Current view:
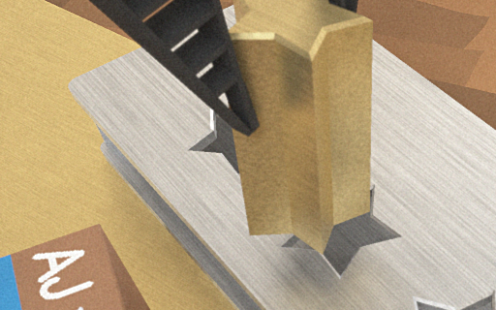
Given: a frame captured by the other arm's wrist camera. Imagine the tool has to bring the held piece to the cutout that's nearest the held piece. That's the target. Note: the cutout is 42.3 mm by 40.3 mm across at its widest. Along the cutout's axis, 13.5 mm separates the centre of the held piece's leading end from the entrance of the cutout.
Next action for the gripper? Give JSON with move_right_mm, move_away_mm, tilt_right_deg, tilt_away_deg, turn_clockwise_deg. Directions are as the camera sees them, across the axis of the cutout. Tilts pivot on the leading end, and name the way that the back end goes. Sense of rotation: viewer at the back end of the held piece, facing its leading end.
{"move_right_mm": 10.2, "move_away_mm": 2.5, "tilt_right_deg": -6, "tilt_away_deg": -3, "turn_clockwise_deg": 15}
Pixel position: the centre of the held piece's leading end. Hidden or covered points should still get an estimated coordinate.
[306, 212]
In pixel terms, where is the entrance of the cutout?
[338, 225]
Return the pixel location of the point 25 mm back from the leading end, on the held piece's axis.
[302, 157]
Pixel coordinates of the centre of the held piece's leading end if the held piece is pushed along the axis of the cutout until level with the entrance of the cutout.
[312, 236]
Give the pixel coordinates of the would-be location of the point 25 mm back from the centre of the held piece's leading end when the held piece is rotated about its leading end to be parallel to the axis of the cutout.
[294, 161]
